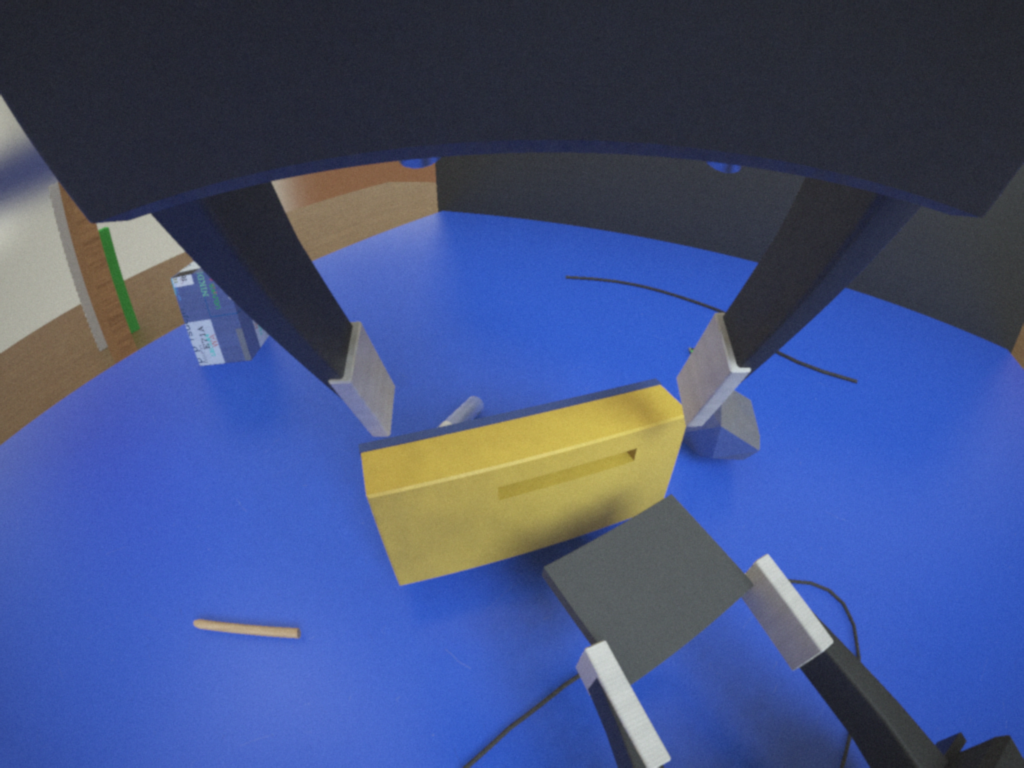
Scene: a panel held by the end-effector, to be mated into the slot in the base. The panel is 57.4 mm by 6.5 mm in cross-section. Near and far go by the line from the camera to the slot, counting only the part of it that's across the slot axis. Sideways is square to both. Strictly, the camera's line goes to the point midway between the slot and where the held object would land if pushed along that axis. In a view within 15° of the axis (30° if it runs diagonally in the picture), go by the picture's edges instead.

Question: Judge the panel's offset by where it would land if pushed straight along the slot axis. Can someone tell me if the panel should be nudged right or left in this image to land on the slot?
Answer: It should be nudged left.
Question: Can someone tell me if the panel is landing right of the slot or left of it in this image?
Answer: It's landing right of it.
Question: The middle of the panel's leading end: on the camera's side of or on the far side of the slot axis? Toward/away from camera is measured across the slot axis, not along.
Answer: far side
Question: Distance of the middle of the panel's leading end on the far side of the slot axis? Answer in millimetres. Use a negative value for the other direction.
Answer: +5.3
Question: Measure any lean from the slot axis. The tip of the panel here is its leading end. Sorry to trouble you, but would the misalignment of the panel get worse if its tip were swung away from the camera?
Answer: No
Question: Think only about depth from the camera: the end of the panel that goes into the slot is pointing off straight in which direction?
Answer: Toward the camera
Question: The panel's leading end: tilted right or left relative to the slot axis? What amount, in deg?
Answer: left, 6 deg
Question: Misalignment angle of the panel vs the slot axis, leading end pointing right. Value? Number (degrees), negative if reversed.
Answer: -6
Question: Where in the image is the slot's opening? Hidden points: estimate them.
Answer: (571, 474)
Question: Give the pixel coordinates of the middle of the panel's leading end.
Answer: (611, 533)
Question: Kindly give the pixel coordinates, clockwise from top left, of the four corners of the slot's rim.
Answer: (497, 487), (637, 448), (634, 461), (498, 500)
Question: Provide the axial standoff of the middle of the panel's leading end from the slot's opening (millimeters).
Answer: 28.1 mm
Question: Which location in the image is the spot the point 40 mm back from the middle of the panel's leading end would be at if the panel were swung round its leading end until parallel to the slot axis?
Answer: (670, 625)
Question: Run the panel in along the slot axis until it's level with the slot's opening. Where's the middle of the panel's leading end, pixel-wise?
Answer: (577, 479)
